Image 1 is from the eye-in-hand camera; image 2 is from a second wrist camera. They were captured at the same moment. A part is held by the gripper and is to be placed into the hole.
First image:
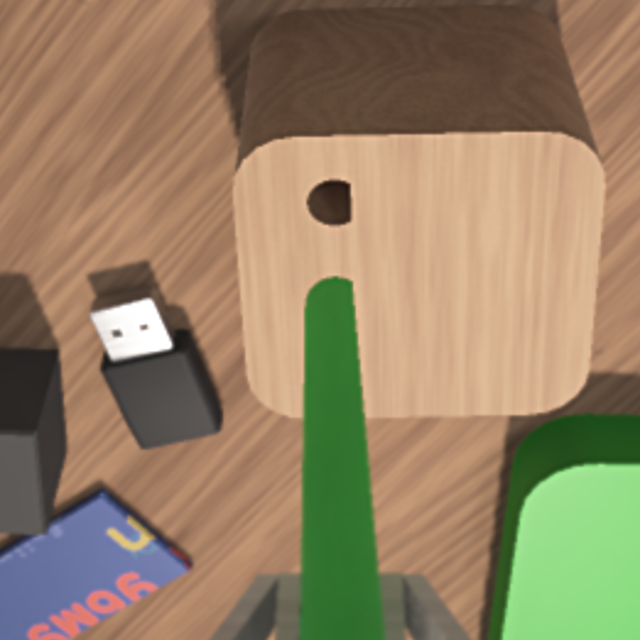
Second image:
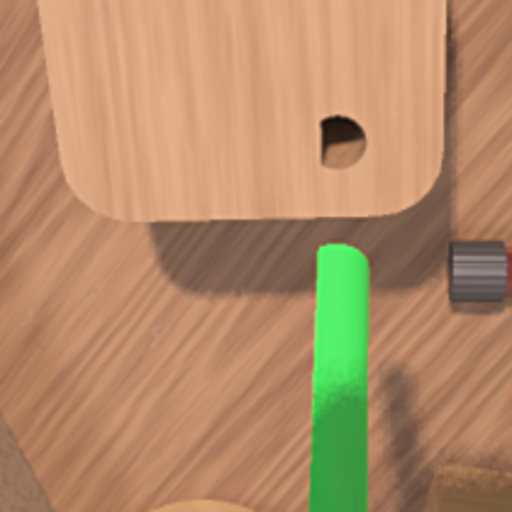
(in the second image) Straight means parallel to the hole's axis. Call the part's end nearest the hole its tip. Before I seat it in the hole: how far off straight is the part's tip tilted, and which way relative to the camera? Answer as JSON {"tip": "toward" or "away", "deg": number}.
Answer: {"tip": "toward", "deg": 18}
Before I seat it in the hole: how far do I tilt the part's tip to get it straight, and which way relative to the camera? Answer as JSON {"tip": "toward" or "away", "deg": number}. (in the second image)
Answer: {"tip": "away", "deg": 18}
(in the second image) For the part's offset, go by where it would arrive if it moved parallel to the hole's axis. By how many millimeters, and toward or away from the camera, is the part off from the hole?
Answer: 4.3 mm away from the camera.
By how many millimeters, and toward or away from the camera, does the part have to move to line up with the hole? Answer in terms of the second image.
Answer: 4.3 mm toward the camera.
